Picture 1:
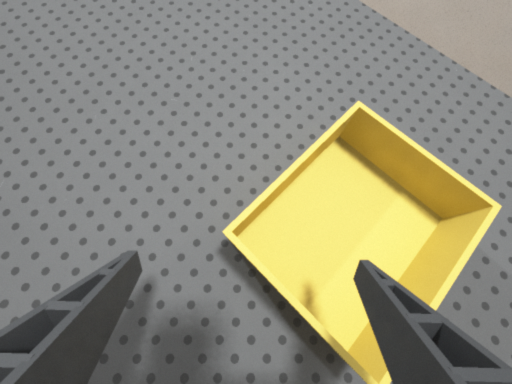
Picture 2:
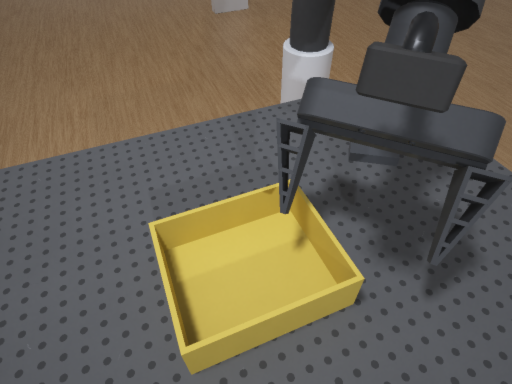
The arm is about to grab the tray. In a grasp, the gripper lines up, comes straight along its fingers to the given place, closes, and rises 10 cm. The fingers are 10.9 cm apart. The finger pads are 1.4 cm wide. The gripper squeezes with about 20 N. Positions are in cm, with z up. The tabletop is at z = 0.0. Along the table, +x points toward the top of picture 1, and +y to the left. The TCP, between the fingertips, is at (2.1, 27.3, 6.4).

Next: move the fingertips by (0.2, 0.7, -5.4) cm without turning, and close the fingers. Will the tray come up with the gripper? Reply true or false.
false

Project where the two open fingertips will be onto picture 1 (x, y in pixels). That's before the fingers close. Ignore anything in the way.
(165, 258) and (313, 264)
